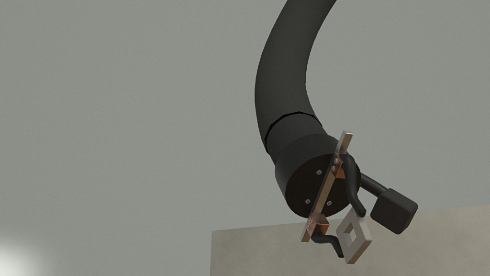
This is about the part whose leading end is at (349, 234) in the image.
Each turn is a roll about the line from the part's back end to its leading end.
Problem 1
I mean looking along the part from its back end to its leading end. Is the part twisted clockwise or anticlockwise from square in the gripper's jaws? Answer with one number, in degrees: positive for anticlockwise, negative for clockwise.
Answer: 13
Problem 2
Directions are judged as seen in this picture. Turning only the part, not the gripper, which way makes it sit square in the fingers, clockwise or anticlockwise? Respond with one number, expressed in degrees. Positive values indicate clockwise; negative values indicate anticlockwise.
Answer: -13
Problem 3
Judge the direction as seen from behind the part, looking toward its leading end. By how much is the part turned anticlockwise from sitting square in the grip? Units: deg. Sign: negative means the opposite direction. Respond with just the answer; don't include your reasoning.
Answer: 13
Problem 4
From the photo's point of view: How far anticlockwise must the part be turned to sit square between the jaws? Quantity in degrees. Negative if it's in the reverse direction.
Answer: 13
